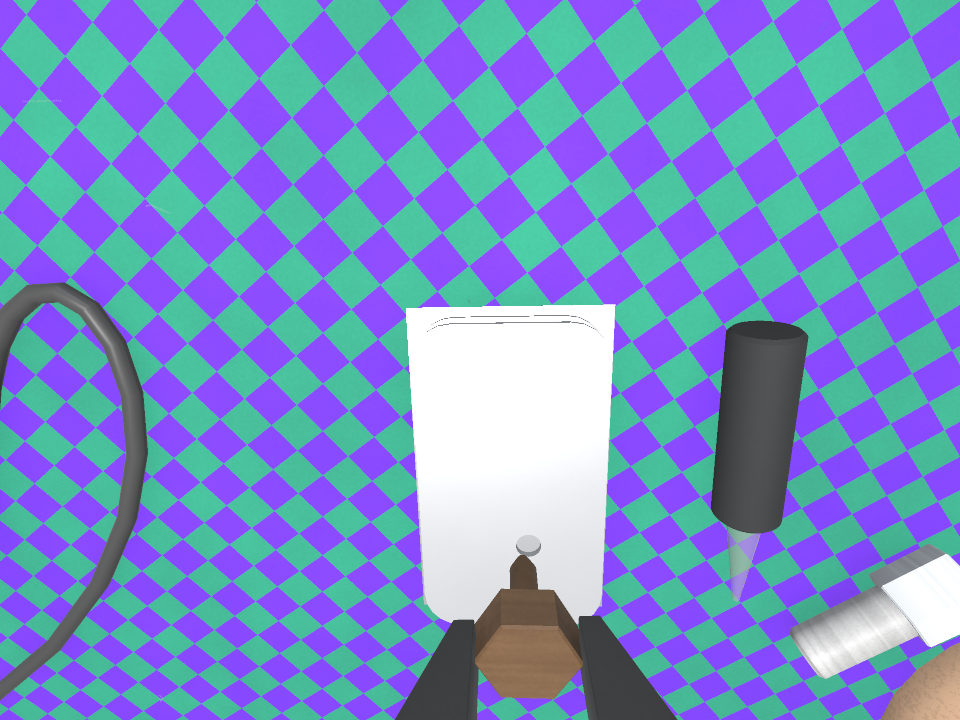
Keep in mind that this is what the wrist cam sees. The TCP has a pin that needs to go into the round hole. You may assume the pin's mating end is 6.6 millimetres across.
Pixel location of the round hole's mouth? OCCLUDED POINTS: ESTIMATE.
(528, 545)

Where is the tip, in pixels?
(522, 559)

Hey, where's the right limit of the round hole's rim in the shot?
(541, 545)

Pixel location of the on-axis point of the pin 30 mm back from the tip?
(528, 664)

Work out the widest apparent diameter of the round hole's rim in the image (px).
25 px

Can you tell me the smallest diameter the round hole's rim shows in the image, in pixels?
22 px

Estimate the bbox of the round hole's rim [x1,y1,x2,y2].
[516, 534, 541, 556]

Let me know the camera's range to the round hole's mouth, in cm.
15.1 cm

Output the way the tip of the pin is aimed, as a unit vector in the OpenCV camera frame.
[0.04, -0.33, 0.94]

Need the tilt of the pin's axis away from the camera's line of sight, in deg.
40°

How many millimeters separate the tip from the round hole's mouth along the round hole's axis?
9.3 mm

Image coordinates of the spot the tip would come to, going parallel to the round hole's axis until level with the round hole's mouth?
(521, 537)

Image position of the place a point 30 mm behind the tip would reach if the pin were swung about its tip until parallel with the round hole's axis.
(528, 655)

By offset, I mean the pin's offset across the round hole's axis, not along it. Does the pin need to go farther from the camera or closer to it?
Farther from the camera, by 2.6 mm.

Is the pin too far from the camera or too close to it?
Too close to the camera, by 2.6 mm.

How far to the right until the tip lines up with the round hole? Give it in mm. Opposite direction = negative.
1.8

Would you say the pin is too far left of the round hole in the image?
Yes

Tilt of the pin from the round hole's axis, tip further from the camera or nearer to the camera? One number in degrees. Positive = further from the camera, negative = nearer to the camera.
-4
